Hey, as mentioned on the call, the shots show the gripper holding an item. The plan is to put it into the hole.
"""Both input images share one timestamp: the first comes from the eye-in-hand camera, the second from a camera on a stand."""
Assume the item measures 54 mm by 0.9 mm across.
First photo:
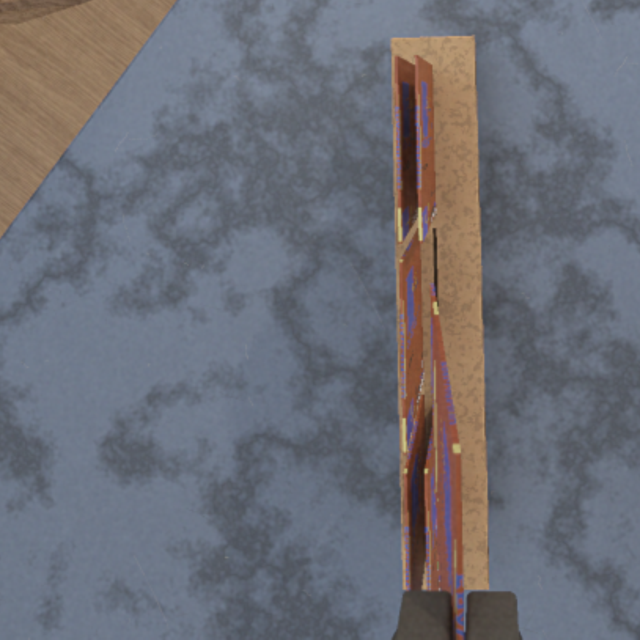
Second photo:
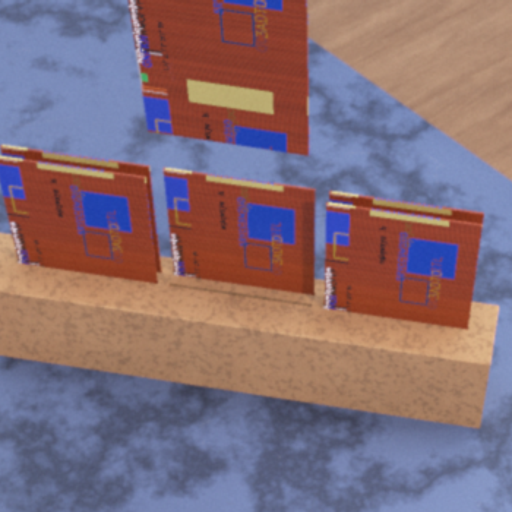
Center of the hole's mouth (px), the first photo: (436, 304)
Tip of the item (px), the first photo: (433, 394)
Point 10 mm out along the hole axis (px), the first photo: (434, 313)
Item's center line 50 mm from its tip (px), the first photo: (445, 510)
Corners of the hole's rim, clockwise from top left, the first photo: (432, 230), (436, 230), (440, 379), (436, 379)
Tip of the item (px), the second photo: (228, 143)
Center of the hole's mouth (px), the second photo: (240, 294)
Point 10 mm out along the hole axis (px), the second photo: (239, 275)
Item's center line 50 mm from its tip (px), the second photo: (218, 24)
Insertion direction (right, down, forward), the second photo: [-0.04, 0.62, 0.79]
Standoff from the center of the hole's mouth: 7.58 cm
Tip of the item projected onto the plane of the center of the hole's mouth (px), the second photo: (237, 304)
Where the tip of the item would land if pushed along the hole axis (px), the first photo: (450, 304)
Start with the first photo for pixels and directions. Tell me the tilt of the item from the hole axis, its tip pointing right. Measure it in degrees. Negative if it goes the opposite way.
-6
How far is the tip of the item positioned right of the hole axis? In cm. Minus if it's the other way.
0.48
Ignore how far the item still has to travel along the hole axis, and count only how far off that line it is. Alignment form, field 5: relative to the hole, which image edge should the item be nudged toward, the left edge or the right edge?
Left edge
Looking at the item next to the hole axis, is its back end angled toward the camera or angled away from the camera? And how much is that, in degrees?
Toward, 2°
